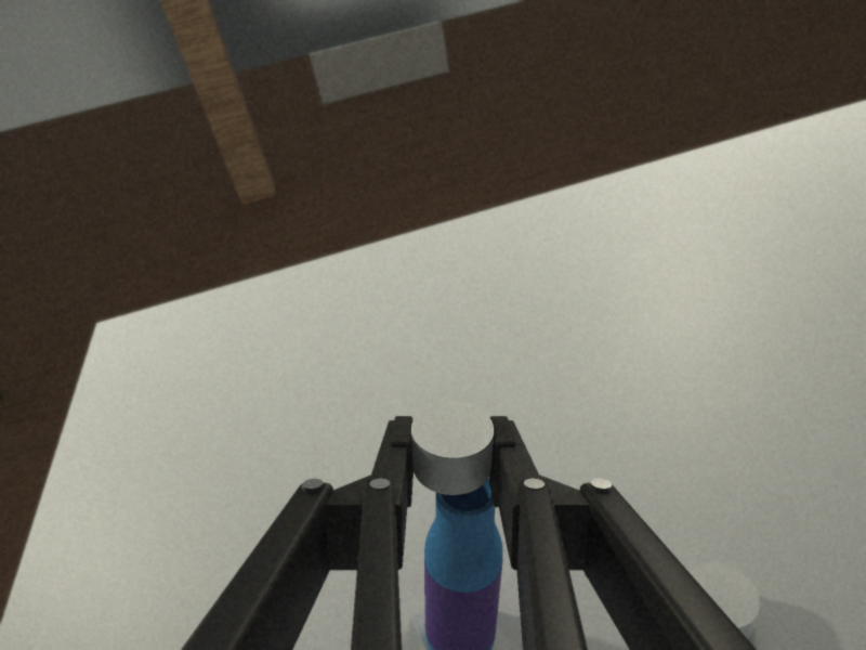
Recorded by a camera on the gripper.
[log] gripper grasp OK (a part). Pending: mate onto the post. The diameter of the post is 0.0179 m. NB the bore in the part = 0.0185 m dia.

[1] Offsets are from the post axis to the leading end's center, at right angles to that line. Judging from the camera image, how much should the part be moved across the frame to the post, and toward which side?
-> 4.4 mm toward the right
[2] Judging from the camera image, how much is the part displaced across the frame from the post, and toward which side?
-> 4.4 mm toward the left
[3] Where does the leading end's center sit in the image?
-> (451, 465)
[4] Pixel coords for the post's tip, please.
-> (466, 491)
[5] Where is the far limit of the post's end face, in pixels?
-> (466, 469)
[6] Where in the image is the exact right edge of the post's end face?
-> (496, 492)
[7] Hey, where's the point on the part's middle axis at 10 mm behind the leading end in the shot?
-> (452, 439)
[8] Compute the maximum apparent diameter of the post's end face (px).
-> 61 px
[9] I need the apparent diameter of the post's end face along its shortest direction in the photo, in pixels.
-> 46 px
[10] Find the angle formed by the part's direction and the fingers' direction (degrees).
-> 71°
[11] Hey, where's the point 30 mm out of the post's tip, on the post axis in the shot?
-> (469, 413)
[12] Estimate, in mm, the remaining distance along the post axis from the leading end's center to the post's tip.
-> 9.8 mm
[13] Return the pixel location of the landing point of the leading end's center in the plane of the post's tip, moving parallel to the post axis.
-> (451, 488)
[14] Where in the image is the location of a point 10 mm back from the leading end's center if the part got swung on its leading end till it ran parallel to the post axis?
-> (452, 439)
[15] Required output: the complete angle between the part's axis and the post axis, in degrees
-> 0°
